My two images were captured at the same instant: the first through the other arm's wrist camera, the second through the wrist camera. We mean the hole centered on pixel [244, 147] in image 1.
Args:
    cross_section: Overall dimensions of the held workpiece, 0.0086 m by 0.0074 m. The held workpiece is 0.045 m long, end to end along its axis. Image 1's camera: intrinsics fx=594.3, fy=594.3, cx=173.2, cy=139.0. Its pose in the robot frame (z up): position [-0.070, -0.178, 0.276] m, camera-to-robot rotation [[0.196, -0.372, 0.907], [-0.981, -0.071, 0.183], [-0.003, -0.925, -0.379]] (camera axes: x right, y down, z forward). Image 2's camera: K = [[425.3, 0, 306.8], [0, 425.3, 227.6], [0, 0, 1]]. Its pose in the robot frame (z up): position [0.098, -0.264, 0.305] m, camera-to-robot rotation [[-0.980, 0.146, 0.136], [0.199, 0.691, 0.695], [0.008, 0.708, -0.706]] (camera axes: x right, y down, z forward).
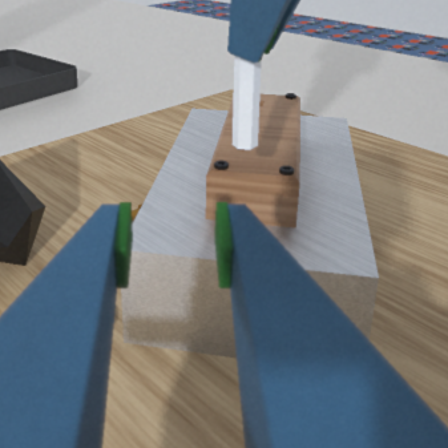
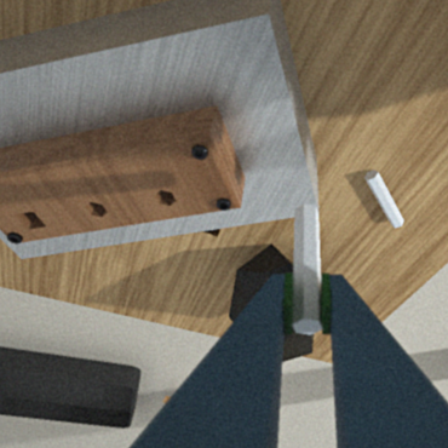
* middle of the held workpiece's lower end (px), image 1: (244, 144)
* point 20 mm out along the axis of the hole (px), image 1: (246, 105)
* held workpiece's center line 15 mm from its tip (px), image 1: (246, 102)
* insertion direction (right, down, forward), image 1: [0.00, 0.93, 0.38]
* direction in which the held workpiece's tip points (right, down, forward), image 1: [0.01, 0.93, 0.37]
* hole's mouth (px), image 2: (165, 198)
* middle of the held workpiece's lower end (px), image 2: (306, 212)
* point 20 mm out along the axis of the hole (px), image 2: (153, 232)
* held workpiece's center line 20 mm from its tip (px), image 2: (307, 256)
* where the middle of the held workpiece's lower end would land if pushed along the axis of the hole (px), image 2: (306, 165)
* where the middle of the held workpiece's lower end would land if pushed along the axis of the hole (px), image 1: (241, 213)
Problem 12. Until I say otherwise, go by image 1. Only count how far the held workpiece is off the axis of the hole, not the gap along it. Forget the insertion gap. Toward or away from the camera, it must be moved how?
Away from the camera
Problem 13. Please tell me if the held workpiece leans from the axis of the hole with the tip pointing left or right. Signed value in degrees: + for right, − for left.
1
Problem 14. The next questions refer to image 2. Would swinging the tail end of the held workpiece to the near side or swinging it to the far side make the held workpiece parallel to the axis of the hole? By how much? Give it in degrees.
1 degree to the near side
